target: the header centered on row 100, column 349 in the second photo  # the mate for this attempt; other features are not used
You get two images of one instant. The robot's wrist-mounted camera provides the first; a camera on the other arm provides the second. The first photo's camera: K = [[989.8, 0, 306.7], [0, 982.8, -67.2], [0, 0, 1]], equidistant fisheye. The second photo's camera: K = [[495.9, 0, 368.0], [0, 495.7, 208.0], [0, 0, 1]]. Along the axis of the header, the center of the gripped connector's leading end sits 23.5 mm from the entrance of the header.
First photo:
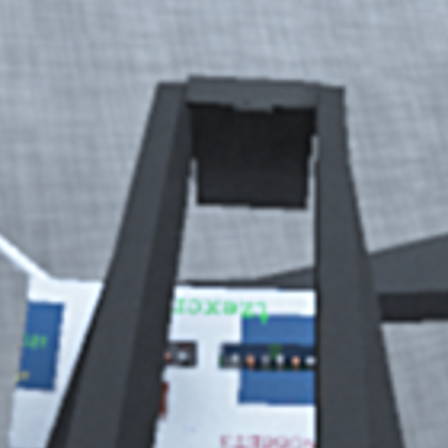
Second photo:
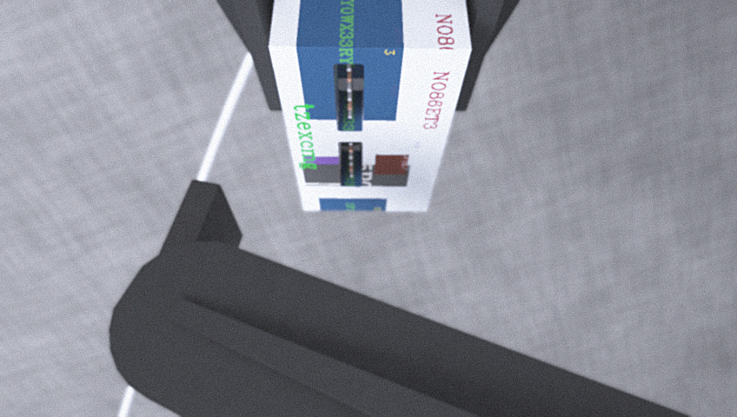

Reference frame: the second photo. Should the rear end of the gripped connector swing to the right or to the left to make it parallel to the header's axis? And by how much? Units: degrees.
Right, 12°
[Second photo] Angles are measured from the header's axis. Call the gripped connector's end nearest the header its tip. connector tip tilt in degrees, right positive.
12
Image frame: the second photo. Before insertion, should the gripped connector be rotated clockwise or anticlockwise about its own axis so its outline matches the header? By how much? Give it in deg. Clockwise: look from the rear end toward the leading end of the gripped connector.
Anticlockwise, 1°
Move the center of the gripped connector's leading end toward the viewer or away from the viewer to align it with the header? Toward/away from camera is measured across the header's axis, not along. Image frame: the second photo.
Toward
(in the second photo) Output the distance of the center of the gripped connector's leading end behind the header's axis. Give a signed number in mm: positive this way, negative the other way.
8.4
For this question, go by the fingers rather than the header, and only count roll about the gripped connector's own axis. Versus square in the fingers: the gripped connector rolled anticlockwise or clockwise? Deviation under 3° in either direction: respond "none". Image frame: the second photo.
none
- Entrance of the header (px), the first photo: (272, 357)
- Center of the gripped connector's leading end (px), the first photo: (252, 198)
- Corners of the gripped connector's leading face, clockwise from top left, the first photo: (198, 183), (309, 189), (308, 212), (195, 206)
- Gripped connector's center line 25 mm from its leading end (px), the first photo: (253, 110)
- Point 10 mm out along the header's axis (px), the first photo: (272, 343)
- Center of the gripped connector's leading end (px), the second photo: (220, 209)
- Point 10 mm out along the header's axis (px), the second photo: (348, 140)
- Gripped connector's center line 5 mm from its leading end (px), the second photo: (210, 232)
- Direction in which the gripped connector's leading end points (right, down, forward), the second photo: [0.20, -0.86, 0.47]
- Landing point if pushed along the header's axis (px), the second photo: (235, 111)
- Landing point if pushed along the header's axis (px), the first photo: (256, 245)
